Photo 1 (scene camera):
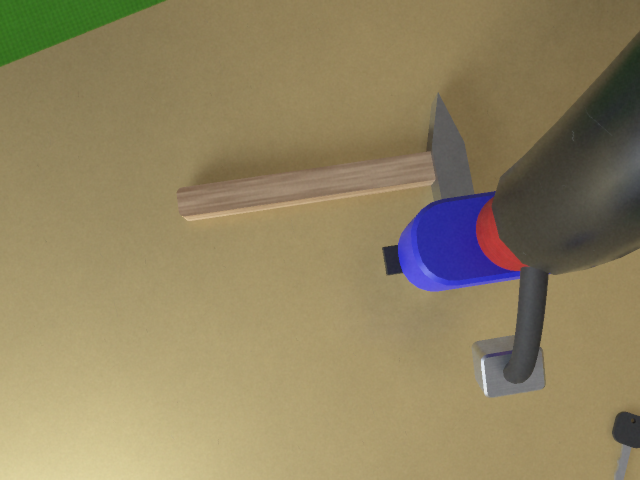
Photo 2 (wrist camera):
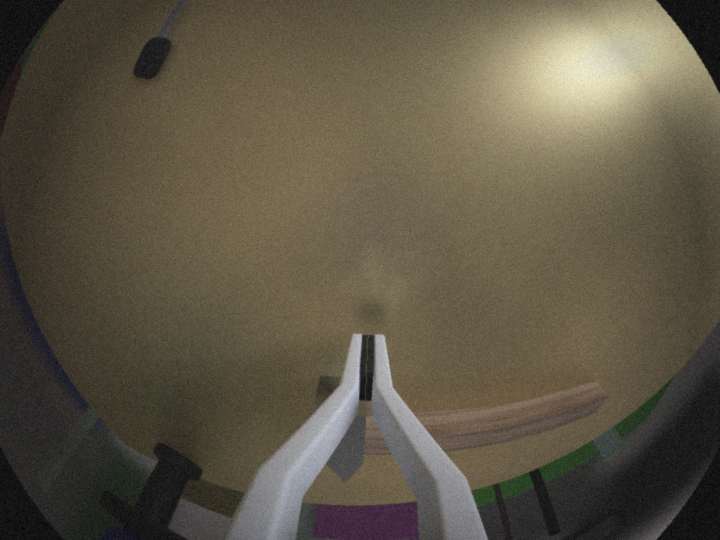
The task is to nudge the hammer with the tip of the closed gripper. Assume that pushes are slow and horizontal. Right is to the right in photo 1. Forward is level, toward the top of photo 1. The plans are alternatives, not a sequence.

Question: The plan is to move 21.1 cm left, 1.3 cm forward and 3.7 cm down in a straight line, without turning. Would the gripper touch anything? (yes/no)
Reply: yes

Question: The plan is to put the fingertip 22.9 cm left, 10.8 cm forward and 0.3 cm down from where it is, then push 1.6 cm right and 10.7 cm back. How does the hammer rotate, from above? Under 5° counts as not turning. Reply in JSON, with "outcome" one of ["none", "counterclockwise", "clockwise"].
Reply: {"outcome": "counterclockwise"}

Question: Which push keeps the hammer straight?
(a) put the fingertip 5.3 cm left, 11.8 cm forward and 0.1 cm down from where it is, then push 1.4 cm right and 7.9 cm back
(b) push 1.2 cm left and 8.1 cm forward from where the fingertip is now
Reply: (b)
